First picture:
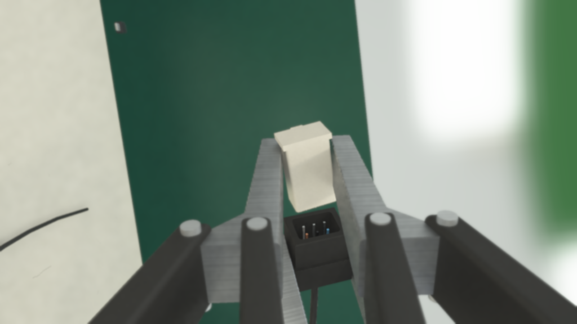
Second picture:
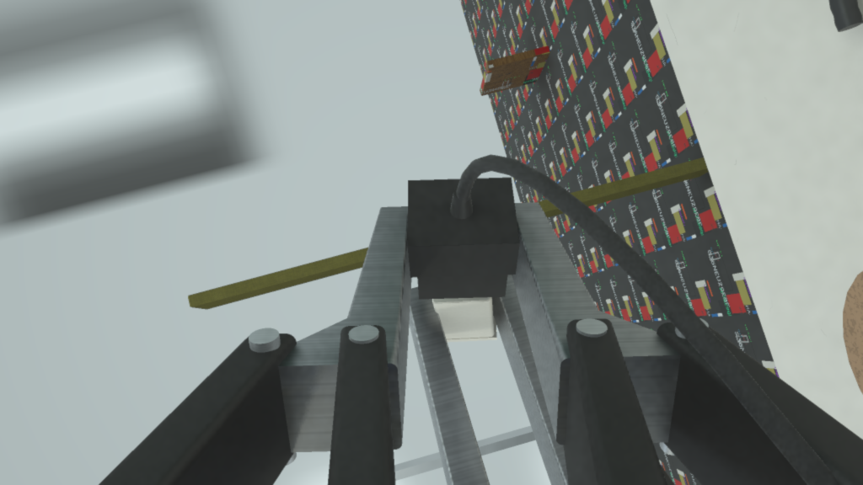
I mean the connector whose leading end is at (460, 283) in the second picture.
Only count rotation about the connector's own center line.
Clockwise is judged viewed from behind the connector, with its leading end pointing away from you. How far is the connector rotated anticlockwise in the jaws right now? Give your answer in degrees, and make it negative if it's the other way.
+16

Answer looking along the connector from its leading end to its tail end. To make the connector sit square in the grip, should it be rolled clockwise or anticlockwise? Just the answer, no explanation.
Anticlockwise
